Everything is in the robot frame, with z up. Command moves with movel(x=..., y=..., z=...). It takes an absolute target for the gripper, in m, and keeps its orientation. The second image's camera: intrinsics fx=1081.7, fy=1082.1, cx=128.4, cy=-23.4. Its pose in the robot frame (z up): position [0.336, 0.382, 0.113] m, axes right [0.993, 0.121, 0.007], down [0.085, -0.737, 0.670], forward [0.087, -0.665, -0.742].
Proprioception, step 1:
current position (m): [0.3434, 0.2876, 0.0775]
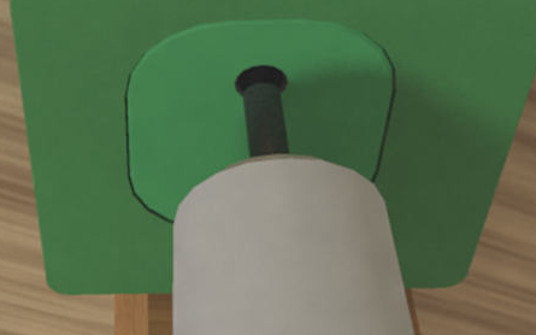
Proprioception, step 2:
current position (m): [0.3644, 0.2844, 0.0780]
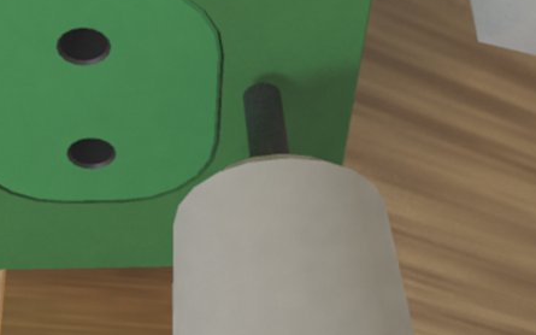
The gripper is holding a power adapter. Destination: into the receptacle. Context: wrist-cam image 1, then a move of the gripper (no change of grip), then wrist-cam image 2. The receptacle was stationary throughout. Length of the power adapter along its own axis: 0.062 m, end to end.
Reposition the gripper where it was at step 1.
movel(x=0.3434, y=0.2876, z=0.0775)
